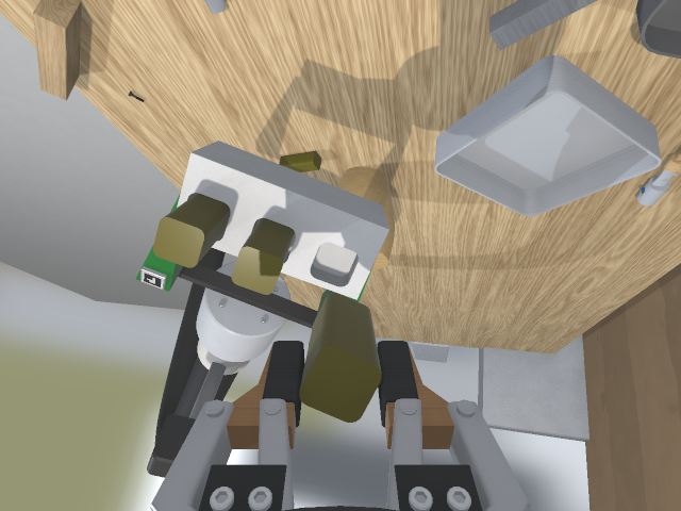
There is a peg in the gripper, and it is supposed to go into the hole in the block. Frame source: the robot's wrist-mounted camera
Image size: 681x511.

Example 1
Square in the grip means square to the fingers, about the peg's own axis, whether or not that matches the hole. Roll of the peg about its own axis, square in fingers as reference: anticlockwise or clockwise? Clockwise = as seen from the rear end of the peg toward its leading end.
clockwise

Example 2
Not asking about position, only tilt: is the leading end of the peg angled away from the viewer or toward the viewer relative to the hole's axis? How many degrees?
away, 10 degrees

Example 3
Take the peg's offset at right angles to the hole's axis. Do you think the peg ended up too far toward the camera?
Yes

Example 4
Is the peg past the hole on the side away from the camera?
No

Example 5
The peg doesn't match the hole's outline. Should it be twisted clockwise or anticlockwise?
anticlockwise

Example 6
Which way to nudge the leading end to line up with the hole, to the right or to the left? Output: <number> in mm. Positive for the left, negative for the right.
4.8

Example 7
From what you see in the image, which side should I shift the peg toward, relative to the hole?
The left

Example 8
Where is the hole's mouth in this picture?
(334, 265)

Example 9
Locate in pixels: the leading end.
(341, 320)

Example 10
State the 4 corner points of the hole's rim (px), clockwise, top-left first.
(321, 239), (361, 254), (345, 289), (307, 275)

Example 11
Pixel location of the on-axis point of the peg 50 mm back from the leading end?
(340, 383)

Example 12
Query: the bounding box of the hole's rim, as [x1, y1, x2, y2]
[307, 239, 361, 289]

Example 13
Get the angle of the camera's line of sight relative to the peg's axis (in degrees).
21 degrees

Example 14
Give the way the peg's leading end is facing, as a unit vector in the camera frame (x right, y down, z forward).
[0.01, -0.21, 0.98]

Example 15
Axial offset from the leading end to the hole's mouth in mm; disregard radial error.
58.1 mm

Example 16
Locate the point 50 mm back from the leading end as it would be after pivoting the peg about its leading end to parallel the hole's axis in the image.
(339, 409)

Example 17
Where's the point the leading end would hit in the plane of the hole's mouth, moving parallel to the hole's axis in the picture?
(343, 263)
